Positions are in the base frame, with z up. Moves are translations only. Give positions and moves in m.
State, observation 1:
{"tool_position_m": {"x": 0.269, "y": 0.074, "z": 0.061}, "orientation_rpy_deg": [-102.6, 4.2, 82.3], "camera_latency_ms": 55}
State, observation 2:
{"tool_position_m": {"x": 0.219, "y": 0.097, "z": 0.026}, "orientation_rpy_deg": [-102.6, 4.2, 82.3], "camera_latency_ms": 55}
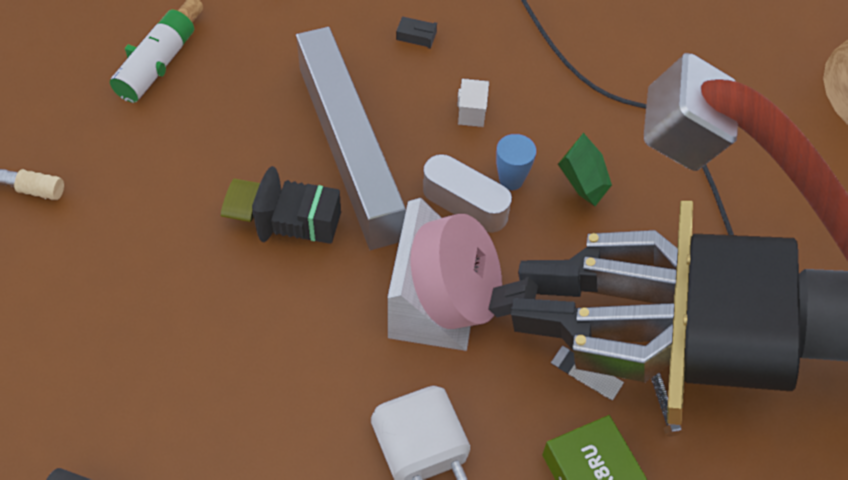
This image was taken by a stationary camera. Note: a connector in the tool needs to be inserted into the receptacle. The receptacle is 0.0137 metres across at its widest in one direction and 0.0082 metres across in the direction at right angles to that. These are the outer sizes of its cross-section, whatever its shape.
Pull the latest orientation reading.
[-102.6, 4.2, 82.3]
